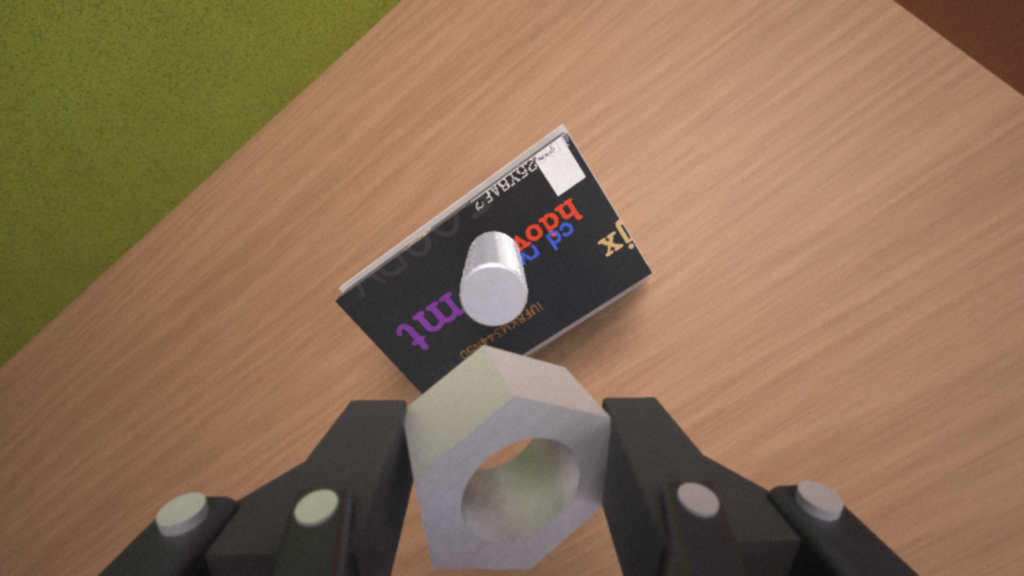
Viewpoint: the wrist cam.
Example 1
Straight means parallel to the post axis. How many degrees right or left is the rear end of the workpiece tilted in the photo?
17.2° right.
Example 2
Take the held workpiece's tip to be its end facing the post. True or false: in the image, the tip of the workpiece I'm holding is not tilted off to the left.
False
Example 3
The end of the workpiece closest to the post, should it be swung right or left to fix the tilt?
It should be swung right.
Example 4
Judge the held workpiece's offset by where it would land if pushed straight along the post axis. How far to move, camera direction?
10.8 mm toward the camera.
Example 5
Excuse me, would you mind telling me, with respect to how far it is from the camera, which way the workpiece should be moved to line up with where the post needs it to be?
Nearer the camera
